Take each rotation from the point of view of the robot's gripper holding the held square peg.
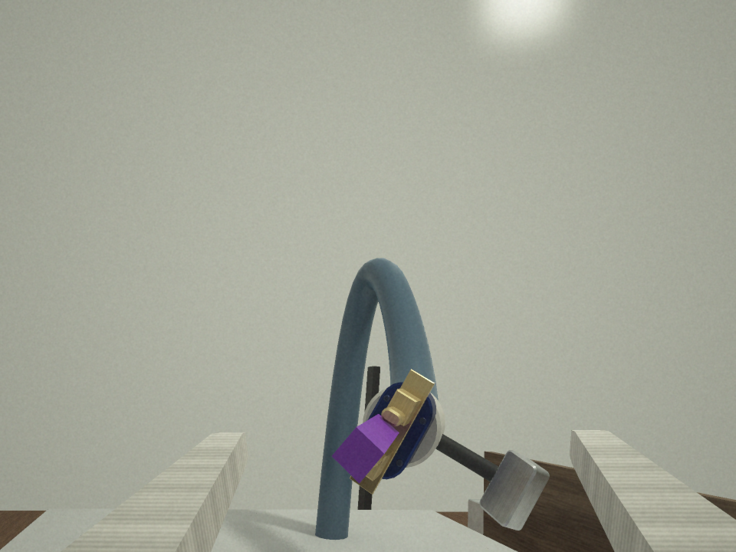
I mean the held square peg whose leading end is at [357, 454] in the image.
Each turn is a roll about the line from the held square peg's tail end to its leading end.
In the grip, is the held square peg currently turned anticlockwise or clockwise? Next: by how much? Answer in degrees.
anticlockwise, 11 deg
